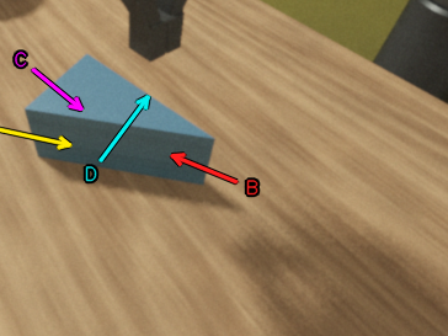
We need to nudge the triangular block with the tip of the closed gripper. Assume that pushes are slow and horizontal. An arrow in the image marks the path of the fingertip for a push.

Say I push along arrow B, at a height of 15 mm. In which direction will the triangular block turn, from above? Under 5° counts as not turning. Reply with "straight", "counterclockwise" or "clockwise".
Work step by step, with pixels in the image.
The push goes from [236, 181] to [172, 155].
In the image, it goes mostly left.
The center of mass is at [107, 122]. Projected to the push's height, it's at [107, 128].
The push's line passes through the center of mass.
Pushing left, through the center of mass, slides it with almost no turn.
Answer: straight
